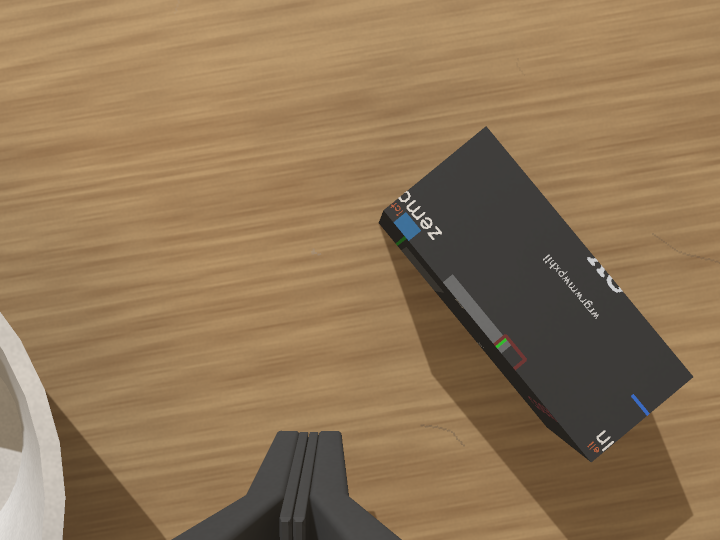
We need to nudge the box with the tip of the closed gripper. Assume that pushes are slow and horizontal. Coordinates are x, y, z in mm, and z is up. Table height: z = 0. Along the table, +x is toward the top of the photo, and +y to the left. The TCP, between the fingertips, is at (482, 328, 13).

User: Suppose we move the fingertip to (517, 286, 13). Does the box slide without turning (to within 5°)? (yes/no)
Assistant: yes
